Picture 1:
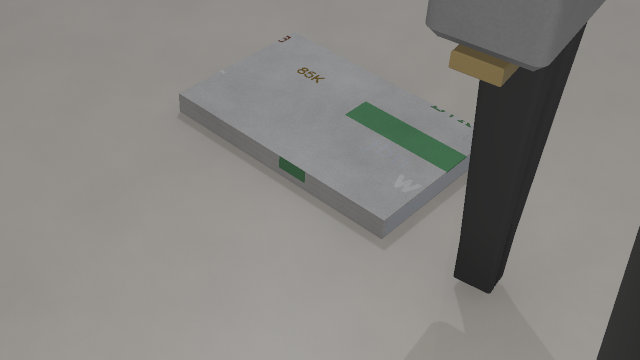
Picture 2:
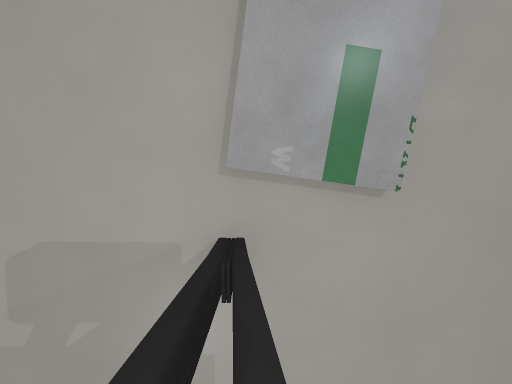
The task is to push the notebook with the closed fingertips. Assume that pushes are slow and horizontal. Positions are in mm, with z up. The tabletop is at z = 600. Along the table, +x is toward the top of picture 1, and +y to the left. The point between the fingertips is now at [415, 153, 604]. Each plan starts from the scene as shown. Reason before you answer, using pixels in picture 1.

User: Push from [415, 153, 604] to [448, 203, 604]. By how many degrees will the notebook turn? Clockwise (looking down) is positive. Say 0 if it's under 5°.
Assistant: Center of mass: [332, 123]
Path: [478, 275] to [352, 215]
Looking along the push, its line passes 48 mm left of the center of mass.
Pushing on the left turns it clockwise.
Answer: 11

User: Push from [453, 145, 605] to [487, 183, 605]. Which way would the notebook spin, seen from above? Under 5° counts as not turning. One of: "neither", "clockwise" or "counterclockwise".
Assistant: Center of mass: [332, 123]
Path: [483, 211] to [392, 158]
The line of the push goes through the center of mass.
That leaves almost no lever to turn it.
Answer: neither
